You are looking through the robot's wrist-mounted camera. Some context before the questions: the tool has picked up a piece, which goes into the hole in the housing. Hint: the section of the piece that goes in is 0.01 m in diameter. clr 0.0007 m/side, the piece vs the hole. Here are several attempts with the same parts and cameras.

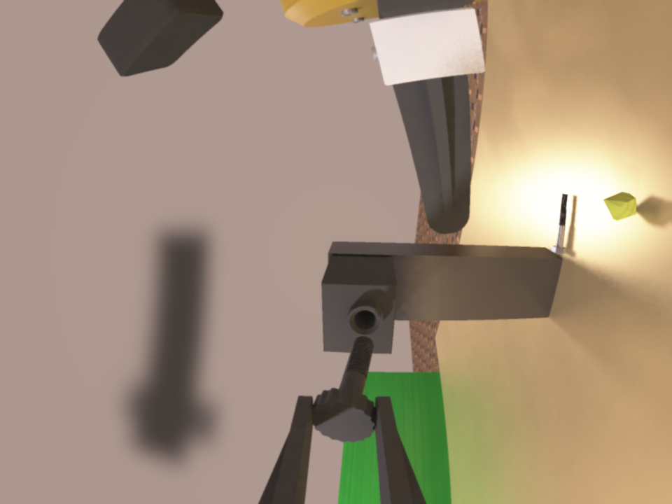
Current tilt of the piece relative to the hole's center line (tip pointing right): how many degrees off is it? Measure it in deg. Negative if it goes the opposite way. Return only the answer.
8

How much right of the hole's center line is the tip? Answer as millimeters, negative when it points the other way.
-0.1

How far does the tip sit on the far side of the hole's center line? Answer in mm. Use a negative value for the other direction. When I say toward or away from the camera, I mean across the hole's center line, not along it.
5.0

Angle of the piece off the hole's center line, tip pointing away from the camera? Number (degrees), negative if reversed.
-4

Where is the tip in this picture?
(363, 343)

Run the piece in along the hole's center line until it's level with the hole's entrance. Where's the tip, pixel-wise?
(364, 330)

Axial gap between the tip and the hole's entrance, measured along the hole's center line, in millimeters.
12.1 mm

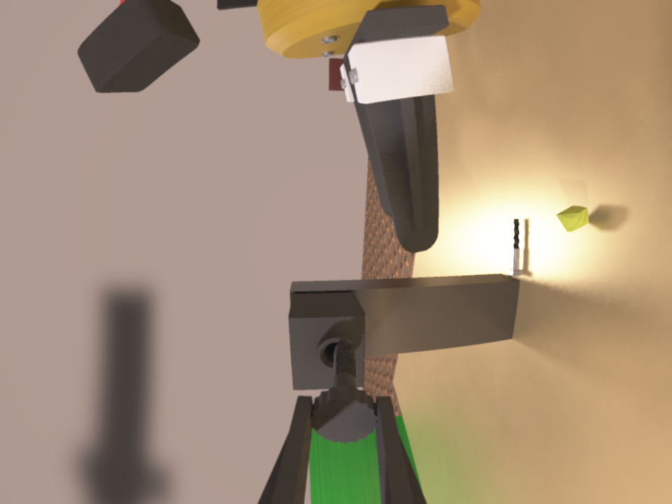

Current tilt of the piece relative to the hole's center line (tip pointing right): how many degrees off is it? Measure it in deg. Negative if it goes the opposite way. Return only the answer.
8

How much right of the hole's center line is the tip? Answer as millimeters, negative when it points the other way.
4.8

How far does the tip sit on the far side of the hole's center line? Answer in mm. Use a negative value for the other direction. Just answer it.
-2.1

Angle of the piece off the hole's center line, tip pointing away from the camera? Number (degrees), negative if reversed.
-7

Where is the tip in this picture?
(344, 349)

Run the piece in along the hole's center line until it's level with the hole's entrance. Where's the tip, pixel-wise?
(344, 348)

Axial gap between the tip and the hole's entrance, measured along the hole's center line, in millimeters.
0.9 mm

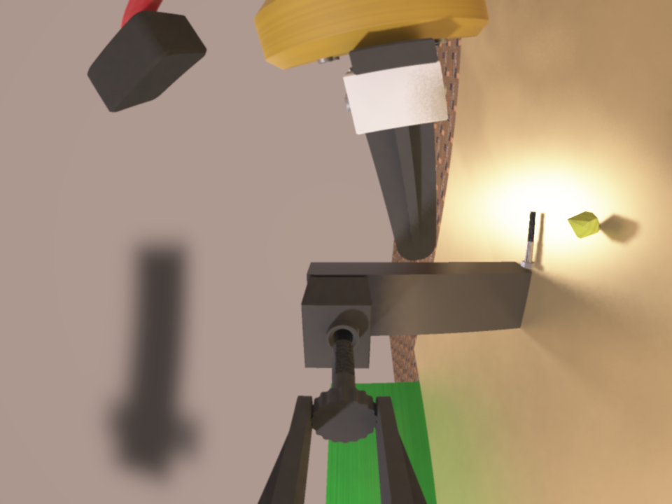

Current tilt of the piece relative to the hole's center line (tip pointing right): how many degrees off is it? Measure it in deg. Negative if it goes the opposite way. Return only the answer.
-1

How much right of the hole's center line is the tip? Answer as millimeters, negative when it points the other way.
0.1

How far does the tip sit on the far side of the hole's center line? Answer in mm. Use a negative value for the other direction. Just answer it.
-5.9

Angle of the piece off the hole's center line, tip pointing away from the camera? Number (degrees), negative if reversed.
-2

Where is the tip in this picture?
(342, 347)

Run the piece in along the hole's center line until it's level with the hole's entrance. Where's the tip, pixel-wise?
(343, 330)

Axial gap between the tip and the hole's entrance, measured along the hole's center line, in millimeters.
16.8 mm

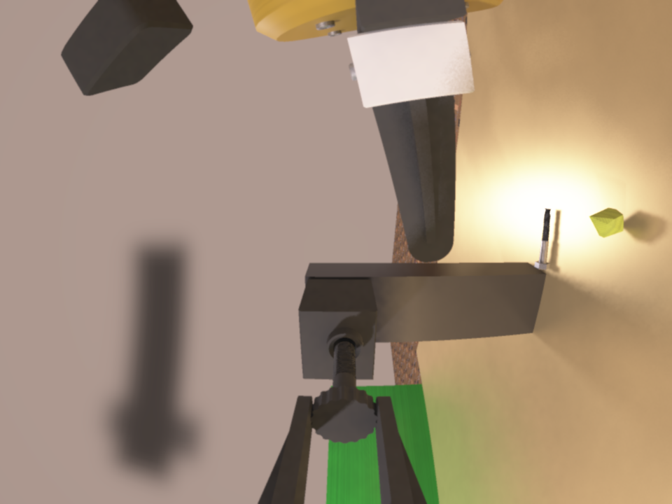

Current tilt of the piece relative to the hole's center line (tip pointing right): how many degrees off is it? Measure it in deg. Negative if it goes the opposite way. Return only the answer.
0

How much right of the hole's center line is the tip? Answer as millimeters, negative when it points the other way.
0.0

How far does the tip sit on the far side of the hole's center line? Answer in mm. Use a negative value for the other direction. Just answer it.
0.0

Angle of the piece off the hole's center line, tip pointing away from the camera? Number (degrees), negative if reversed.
0

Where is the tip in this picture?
(344, 349)

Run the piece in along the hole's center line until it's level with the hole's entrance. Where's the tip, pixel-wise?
(344, 349)

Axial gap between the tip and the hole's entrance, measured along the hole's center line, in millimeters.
0.1 mm

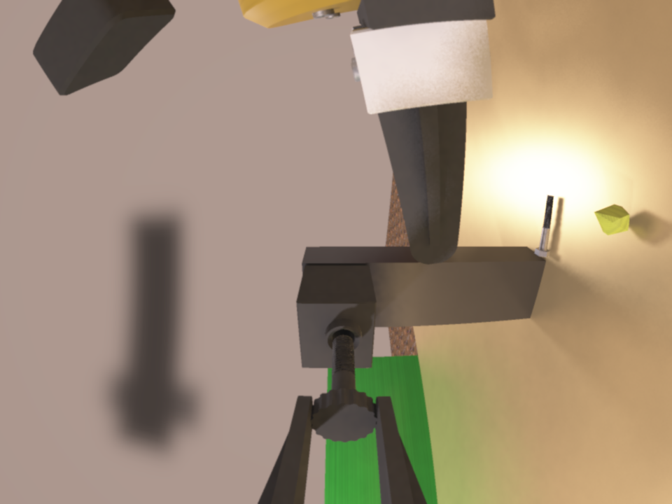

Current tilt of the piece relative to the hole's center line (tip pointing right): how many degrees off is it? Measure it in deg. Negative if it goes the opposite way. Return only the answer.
0

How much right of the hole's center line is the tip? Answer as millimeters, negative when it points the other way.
-0.2

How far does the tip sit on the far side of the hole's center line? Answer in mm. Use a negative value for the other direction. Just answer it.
-0.4

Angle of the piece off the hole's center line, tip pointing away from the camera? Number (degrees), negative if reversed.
0

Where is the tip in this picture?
(343, 342)

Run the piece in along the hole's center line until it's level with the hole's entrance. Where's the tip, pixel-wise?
(343, 340)

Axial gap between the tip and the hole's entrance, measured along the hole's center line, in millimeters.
1.8 mm

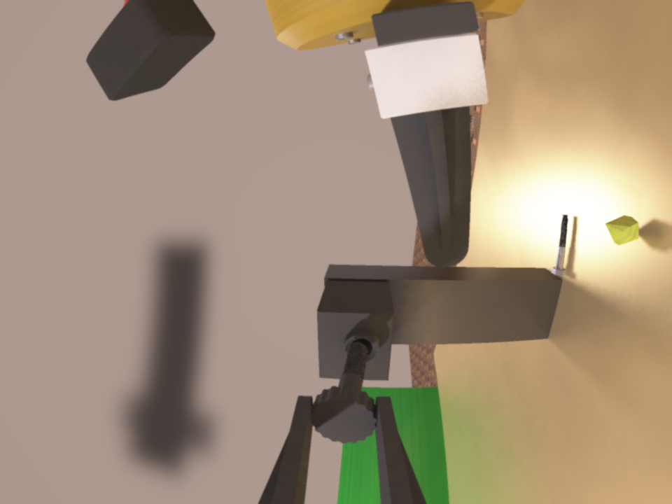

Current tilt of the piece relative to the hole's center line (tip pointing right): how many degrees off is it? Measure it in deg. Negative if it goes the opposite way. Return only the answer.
4

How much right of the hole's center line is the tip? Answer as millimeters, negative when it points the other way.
-1.8

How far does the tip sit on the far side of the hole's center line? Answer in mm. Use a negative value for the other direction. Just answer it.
-2.0

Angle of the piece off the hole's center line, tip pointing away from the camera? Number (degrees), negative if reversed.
0

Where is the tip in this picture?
(357, 350)

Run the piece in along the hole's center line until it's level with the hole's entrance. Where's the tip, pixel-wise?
(357, 346)

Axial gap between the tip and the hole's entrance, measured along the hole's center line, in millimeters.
3.2 mm
